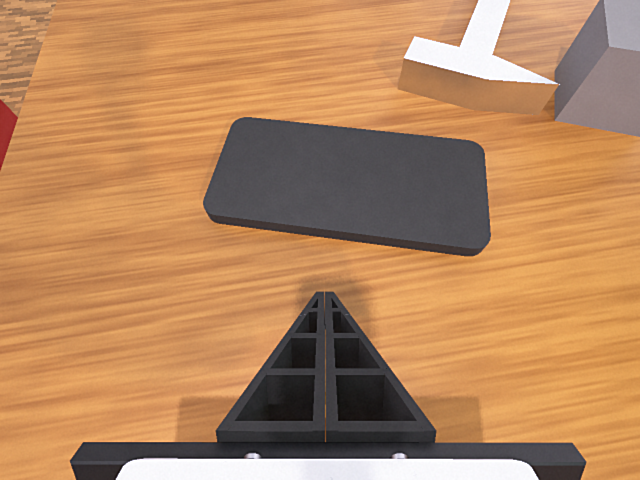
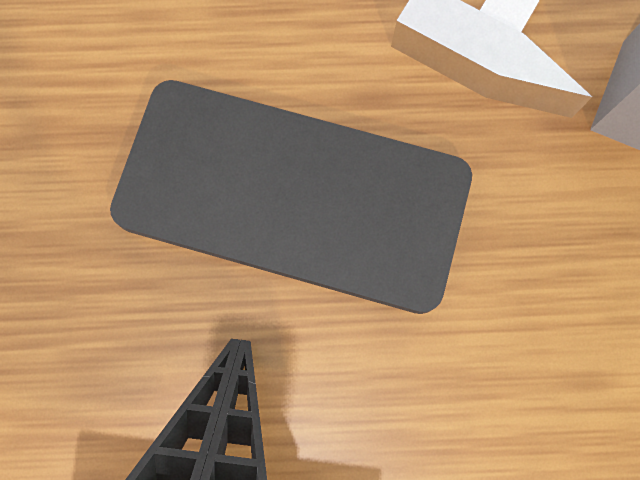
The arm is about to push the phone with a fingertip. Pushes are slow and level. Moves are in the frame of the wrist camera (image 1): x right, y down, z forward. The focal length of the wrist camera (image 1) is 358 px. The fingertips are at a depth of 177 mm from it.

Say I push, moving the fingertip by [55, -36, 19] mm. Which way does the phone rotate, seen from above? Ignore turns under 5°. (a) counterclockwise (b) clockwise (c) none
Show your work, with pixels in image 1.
The push goes from [324, 297] to [424, 225].
In image 1, it goes mostly right.
The center of mass is at [348, 180].
The push's line passes below the center of mass.
Pushing right, below the center of mass, turns it counterclockwise.
Answer: a
